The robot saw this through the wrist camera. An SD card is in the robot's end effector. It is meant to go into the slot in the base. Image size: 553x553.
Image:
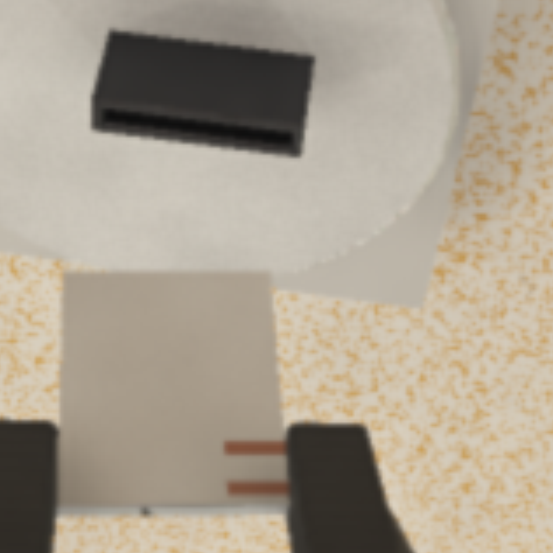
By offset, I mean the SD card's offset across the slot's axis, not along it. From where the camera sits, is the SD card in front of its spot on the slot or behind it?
in front
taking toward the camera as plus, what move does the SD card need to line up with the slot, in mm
-5.4 mm
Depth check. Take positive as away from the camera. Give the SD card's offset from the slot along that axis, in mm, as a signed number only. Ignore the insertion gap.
-5.4
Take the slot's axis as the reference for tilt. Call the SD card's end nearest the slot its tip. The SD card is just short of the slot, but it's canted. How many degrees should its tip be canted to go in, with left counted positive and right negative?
-9.9°
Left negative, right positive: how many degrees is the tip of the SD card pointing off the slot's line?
-9.9°
